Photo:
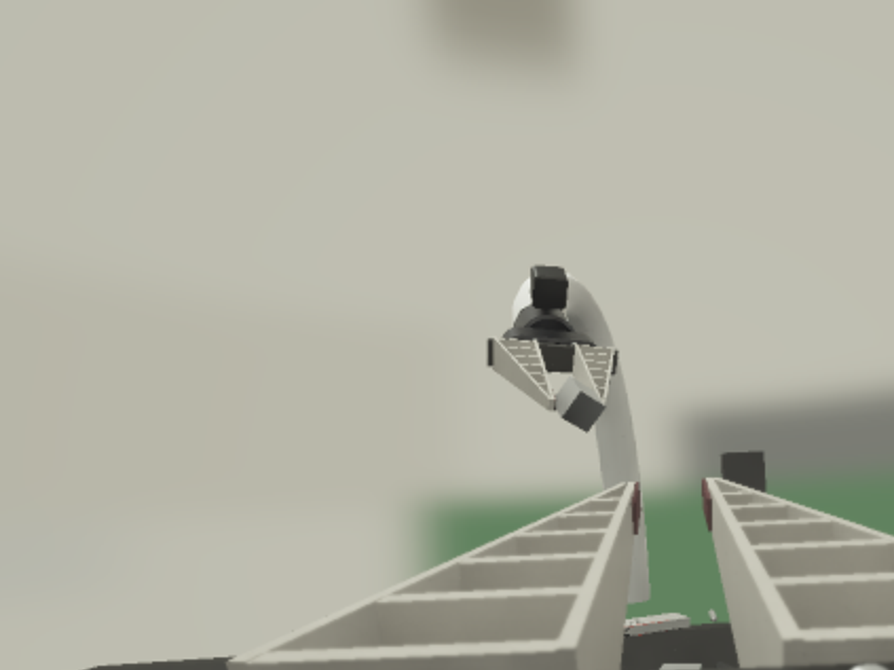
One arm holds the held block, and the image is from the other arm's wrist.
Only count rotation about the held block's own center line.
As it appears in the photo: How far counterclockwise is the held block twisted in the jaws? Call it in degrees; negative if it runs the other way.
-30

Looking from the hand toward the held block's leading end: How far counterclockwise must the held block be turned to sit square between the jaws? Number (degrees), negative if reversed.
-30

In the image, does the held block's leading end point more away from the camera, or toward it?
toward

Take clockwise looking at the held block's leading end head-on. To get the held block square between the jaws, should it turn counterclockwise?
yes
